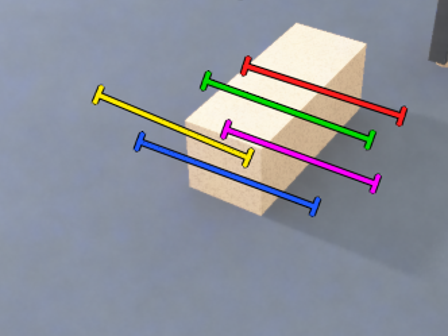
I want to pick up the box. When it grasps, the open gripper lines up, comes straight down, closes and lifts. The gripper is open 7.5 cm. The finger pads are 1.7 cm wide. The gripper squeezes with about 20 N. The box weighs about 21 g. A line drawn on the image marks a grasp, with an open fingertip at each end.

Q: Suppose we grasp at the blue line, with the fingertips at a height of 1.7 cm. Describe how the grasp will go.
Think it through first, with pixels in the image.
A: Open fingertips: (139, 141) and (315, 206)
Way in: clear.
The fingers overlap it by 1.4 cm from their tips.
Width at the pads: 3.1 cm
Once gripped, the pads press on it head-on.
Weight: about 21 g
Center of mass: (279, 113), 4.0 cm horizontally from the middle of where it's gripped
The pads can hold that.
Answer: It's held firmly, and lifts cleanly.
